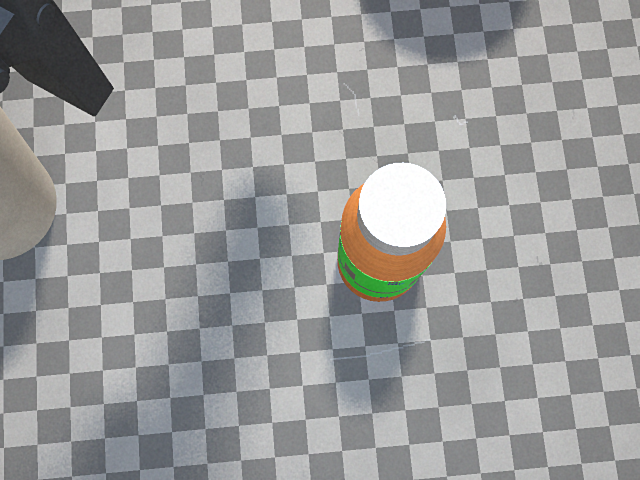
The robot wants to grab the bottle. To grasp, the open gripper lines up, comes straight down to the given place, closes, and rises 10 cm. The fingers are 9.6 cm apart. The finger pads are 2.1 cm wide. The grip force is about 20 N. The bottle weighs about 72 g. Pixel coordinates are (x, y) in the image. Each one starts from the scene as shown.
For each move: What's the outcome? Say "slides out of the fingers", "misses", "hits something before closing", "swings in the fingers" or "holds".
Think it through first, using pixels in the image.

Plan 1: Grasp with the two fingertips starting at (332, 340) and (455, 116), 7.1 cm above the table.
Way in: clear.
The fingers overlap it by 3.1 cm from their tips.
Width at the pads: 3.7 cm
Once gripped, the pads press on it head-on.
Weight: about 72 g
Center of mass: (387, 239), 0.1 cm horizontally from the middle of where it's gripped
The pads can hold that.
Answer: holds

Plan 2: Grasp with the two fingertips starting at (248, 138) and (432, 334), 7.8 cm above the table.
Way in: clear.
The fingers overlap it by 2.5 cm from their tips.
They meet a corner or a slope.
That's too steep for friction to hold.
Answer: slides out of the fingers

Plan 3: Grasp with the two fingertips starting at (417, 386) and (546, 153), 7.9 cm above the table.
Way in: clear.
Between the pads: nothing. They close 0.8 cm to the side of it.
Answer: misses
